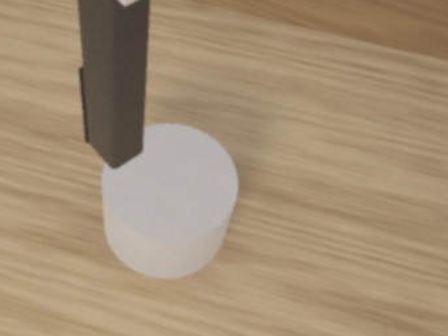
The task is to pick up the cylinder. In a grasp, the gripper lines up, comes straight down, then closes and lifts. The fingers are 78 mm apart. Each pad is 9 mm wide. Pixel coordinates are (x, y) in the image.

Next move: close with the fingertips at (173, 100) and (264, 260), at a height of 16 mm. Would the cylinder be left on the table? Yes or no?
Yes
